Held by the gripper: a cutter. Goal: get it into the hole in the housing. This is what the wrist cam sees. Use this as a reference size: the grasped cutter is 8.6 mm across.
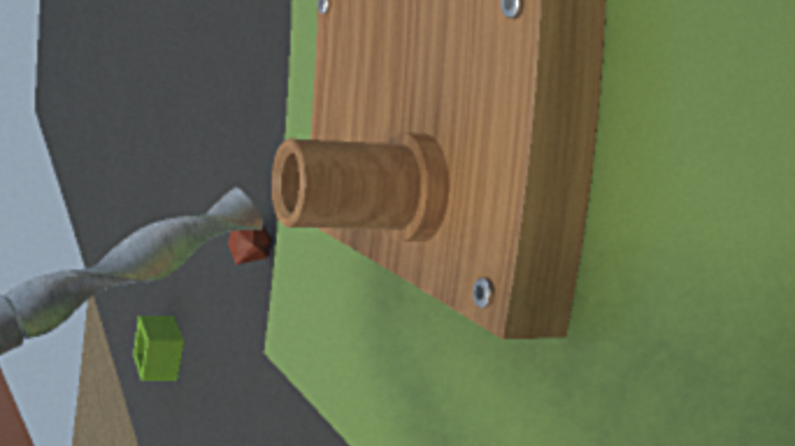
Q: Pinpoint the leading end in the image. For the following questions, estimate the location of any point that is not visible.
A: [248, 207]

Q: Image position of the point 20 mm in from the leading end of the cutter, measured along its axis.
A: [150, 254]

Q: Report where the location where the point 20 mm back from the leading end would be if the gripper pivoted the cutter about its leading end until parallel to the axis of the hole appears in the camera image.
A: [132, 205]

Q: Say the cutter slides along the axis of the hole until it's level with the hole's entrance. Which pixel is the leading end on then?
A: [270, 208]

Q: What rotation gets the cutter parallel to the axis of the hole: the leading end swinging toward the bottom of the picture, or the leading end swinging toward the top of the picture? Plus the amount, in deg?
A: 23° down

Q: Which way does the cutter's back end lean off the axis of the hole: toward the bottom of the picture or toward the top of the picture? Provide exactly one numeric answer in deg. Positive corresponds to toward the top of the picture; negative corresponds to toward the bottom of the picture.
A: -23

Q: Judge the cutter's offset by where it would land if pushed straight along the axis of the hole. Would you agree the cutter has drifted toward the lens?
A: No

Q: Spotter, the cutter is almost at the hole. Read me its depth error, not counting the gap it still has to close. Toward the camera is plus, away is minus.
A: -6.9 mm

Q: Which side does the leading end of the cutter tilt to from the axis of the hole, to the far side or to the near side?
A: far side

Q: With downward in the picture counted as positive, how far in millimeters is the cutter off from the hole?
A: +4.2 mm

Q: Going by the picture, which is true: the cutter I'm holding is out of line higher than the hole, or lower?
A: lower

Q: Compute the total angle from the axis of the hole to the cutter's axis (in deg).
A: 26
